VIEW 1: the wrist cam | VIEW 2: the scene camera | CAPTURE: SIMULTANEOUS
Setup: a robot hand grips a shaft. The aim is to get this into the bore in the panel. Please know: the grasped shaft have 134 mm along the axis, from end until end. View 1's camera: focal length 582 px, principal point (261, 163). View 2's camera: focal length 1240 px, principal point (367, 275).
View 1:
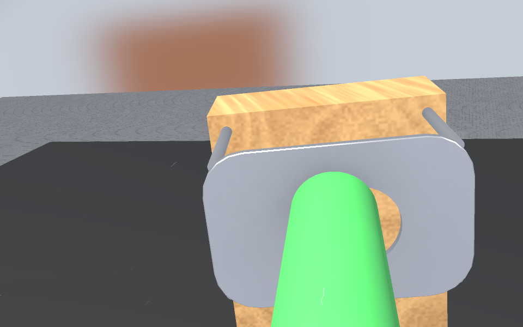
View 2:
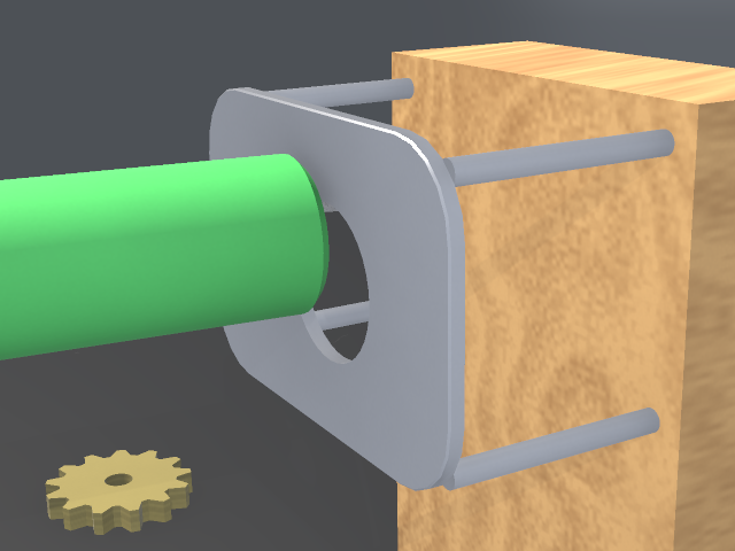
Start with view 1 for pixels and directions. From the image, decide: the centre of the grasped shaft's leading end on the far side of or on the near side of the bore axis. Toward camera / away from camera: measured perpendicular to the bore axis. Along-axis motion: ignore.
Near side

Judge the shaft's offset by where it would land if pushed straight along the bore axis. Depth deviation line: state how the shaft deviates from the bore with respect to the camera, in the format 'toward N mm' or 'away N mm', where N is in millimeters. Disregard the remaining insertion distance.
toward 9.4 mm

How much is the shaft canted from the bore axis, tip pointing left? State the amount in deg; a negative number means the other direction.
-4

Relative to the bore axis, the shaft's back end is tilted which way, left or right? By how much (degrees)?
Left, 4°

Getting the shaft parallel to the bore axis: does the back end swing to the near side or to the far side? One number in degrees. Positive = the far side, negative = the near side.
+1

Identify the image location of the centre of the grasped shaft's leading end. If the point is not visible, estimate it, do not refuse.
(333, 210)

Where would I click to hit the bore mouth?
(359, 226)

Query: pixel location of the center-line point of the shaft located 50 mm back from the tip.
(334, 278)

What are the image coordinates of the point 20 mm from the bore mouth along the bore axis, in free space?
(365, 251)

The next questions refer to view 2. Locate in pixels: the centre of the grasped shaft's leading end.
(300, 233)

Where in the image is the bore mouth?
(328, 282)

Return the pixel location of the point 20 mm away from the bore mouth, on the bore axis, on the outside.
(233, 299)

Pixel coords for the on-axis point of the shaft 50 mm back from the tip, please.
(46, 264)

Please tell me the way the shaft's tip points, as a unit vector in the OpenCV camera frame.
[0.90, -0.13, 0.41]

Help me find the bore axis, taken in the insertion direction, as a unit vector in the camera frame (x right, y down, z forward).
[0.87, -0.16, 0.47]

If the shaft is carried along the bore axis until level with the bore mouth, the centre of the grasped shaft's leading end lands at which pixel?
(305, 232)

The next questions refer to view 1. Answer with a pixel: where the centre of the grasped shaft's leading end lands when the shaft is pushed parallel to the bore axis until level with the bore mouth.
(333, 208)
